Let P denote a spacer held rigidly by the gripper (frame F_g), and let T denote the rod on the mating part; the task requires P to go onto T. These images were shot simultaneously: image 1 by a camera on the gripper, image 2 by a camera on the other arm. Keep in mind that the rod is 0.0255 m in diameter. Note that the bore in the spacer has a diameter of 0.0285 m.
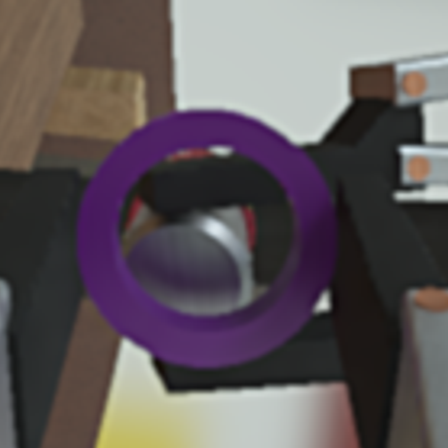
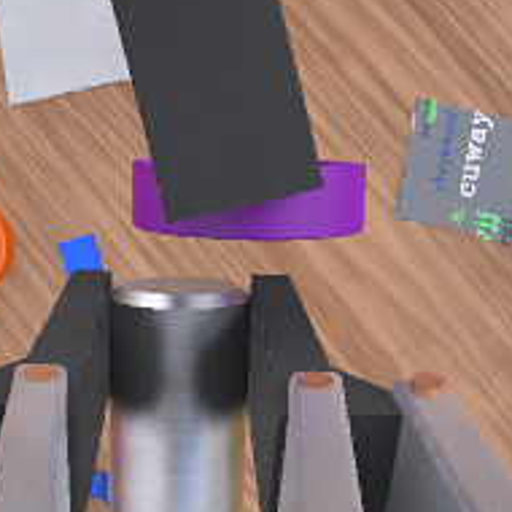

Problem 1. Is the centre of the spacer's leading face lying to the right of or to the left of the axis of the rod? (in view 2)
Right

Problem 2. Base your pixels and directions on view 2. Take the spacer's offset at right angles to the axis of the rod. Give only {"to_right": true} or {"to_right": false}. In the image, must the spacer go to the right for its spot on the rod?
{"to_right": false}

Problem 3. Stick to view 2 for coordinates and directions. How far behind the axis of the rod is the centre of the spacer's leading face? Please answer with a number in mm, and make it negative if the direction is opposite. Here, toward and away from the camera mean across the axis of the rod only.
-4.9

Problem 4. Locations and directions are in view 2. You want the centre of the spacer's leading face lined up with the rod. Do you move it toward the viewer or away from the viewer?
Away

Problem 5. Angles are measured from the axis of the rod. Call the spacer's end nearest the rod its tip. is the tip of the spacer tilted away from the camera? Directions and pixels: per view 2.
yes
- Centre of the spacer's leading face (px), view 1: (205, 229)
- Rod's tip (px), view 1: (180, 285)
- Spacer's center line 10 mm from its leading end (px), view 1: (207, 240)
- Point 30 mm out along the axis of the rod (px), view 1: (171, 331)
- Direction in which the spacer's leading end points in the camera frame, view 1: [0.03, -0.13, 0.99]
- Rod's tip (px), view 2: (179, 284)
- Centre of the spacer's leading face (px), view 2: (248, 224)
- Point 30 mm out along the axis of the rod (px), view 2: (181, 116)
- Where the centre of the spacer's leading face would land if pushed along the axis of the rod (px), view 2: (246, 290)
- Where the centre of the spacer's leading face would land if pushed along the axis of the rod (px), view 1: (207, 218)

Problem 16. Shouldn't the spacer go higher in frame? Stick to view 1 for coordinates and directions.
No

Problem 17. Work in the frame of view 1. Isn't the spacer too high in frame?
Yes
